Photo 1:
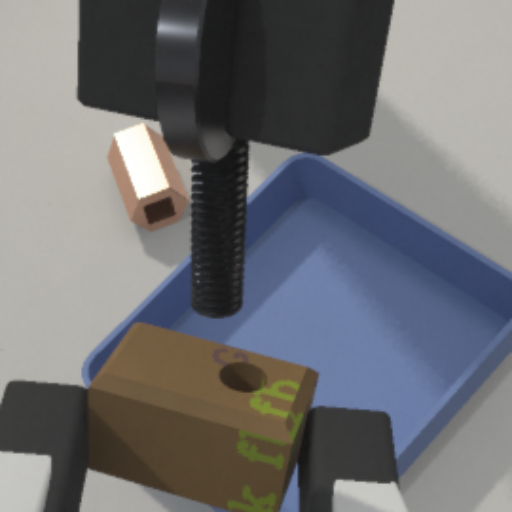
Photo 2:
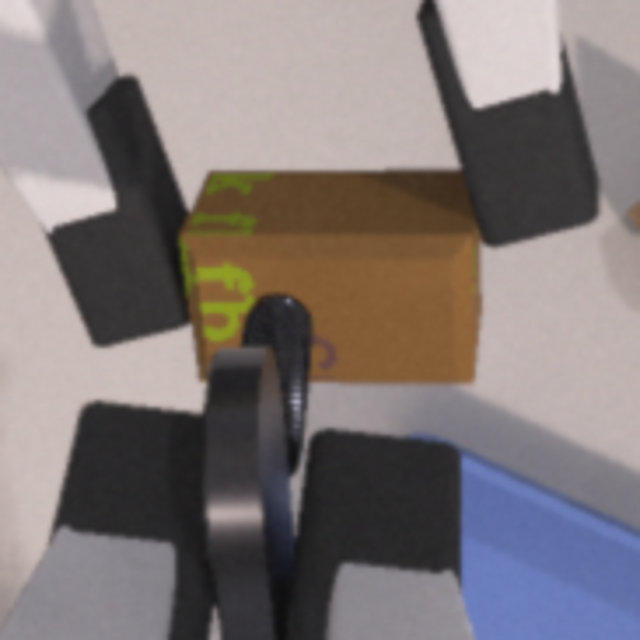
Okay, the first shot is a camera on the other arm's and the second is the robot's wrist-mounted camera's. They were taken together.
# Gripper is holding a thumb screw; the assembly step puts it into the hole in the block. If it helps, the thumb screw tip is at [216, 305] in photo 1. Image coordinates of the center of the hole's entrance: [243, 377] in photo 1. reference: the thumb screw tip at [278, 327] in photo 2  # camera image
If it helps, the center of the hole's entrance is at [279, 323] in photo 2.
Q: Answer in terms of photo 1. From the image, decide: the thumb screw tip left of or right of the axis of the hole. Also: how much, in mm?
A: left, 4.3 mm

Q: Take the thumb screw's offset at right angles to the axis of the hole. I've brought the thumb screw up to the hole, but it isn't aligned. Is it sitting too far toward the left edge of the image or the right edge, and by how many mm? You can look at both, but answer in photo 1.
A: The left edge, 4.3 mm

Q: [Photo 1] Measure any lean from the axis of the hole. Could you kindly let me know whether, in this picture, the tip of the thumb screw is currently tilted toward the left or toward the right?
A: The tip is tilted toward the right.

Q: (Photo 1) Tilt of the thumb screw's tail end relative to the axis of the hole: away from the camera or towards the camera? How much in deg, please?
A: away, 2 degrees

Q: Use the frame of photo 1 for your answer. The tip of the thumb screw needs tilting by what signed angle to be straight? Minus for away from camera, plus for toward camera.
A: -2°

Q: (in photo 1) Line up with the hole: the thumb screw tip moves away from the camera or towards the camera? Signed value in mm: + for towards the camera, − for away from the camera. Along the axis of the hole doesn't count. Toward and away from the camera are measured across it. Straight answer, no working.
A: -6.9

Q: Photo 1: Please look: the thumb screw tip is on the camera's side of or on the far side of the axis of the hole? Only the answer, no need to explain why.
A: camera's side

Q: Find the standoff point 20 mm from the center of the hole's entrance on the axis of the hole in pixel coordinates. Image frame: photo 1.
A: [265, 237]

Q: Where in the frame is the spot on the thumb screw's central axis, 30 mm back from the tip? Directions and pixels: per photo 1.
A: [223, 15]

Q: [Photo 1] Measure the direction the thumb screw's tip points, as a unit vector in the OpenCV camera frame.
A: [-0.02, 0.77, 0.64]

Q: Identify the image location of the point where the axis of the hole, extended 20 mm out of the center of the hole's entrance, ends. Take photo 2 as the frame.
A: [242, 440]

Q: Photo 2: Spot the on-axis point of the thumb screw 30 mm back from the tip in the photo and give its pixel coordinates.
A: [251, 547]

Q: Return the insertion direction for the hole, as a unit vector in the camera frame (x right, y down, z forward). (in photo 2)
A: [0.11, -0.59, 0.80]

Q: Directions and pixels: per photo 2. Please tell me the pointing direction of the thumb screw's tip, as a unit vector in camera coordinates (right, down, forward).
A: [0.02, -0.60, 0.80]

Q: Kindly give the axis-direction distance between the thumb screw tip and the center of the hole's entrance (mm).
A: 14.4 mm

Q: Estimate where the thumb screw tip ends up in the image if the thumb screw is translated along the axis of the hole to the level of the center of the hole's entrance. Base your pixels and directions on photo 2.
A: [302, 249]

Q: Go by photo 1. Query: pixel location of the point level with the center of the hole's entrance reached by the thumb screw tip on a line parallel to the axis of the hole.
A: [204, 405]

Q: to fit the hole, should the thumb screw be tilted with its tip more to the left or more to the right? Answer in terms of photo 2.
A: right

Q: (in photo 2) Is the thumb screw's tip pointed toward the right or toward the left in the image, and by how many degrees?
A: Toward the left, 5°
